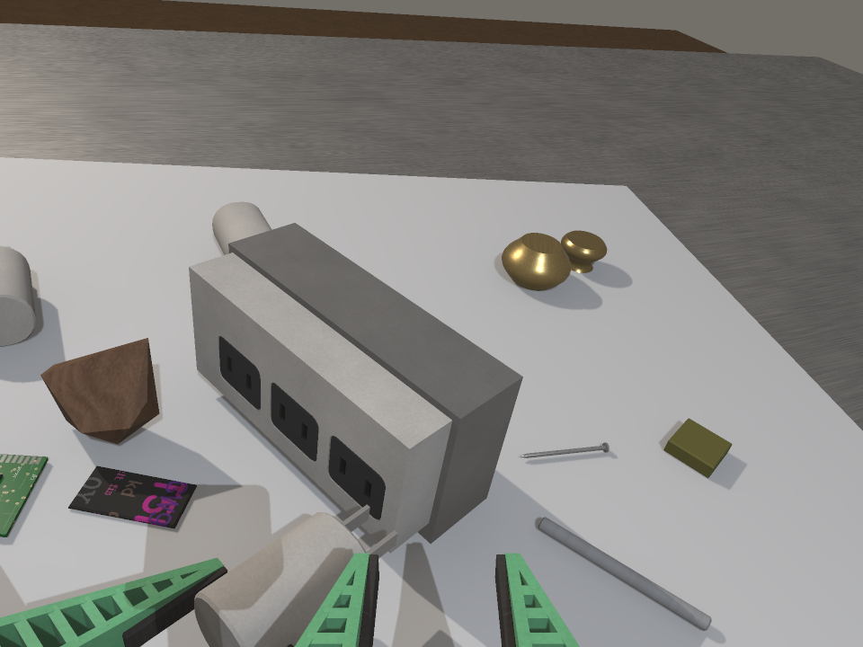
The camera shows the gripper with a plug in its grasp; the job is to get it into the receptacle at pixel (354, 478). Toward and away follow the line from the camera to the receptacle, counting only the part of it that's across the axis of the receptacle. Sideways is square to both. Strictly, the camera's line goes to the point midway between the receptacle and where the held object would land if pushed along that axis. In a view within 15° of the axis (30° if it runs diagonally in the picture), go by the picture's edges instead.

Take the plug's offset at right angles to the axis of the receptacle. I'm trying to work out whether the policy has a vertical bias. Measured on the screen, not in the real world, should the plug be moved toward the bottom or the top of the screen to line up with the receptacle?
Top
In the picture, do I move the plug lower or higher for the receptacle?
Move it higher in the picture.
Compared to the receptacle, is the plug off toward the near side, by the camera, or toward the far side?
Toward the near side, 10 mm.
